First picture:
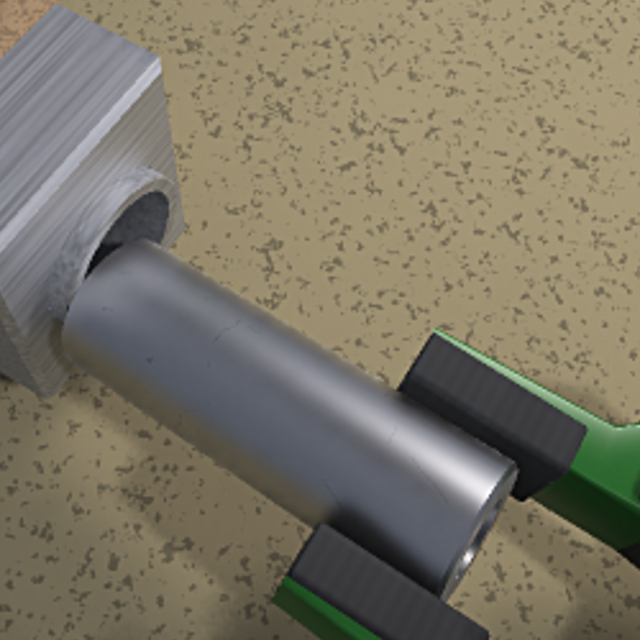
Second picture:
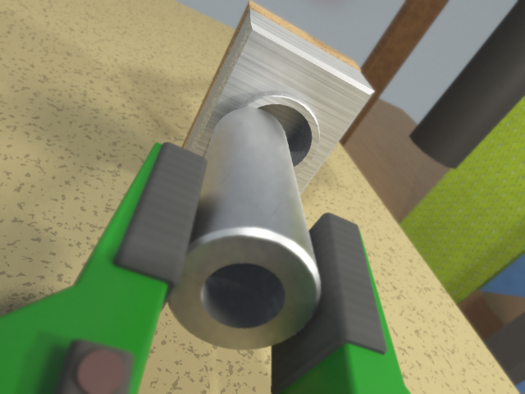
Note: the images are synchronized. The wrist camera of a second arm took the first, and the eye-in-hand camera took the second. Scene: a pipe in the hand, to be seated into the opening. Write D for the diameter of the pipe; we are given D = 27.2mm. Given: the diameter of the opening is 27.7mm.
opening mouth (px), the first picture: [126, 255]
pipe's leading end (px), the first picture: [115, 302]
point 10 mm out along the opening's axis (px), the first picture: [169, 280]
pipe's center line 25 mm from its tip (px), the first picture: [216, 368]
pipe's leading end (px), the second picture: [249, 145]
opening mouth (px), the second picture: [273, 140]
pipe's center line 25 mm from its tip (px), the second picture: [248, 172]
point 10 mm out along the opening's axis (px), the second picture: [275, 153]
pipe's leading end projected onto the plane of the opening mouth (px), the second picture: [249, 142]
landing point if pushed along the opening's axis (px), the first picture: [105, 296]
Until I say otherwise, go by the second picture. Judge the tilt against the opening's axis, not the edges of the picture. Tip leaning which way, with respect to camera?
Away from the camera.
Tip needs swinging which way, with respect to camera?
Toward the camera.
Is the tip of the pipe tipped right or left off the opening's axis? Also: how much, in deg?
0°
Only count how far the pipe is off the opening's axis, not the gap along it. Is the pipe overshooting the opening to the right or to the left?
left
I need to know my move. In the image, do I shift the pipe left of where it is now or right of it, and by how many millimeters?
Right of it, 9 mm
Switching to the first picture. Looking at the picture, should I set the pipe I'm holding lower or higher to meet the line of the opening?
higher
